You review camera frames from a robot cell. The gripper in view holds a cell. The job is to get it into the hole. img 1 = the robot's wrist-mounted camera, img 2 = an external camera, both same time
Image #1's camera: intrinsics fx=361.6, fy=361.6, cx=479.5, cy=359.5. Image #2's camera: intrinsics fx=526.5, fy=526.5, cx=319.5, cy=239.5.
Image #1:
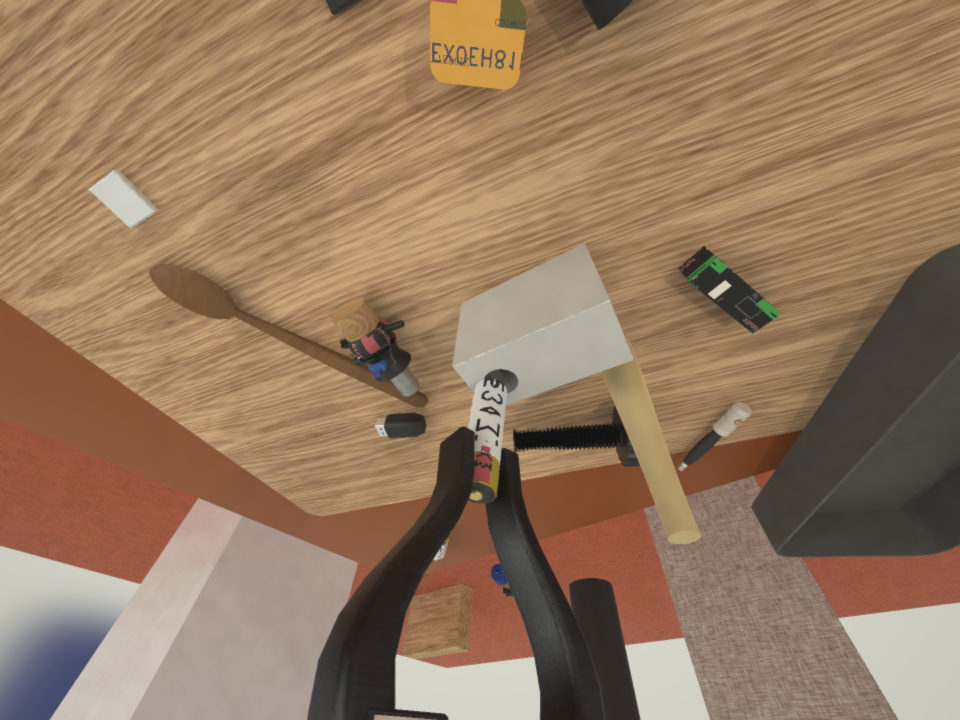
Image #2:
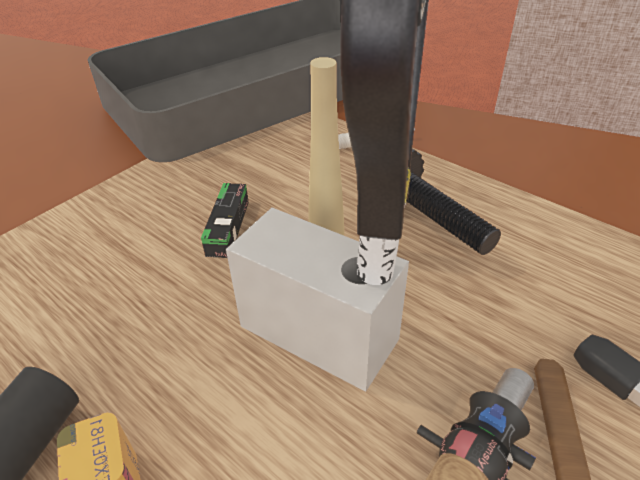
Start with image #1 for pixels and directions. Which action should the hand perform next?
Swing the cell's tail end 5.0 degrees to the right, pivoting on its leading end. Move the cell 4.3 mm to the right and 3.8 mm toward the viewer. Then push it straight in.
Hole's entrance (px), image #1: [500, 382]
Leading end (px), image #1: [491, 390]
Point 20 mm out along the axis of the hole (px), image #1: [501, 417]
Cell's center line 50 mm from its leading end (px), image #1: [475, 493]
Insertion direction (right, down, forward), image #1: [0.04, -0.65, 0.76]
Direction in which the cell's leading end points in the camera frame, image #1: [0.13, -0.64, 0.76]
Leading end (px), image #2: [374, 271]
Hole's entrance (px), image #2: [360, 270]
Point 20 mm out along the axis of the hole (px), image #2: [362, 231]
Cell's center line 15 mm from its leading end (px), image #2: [378, 245]
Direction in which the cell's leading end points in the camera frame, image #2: [-0.01, 0.69, 0.73]
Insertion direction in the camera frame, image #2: [0.02, 0.74, 0.67]
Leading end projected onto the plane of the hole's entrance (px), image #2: [374, 273]
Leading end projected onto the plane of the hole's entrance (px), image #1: [491, 388]
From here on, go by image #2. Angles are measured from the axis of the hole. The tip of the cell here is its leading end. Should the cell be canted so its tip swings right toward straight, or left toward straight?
Right
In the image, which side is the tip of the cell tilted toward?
Left
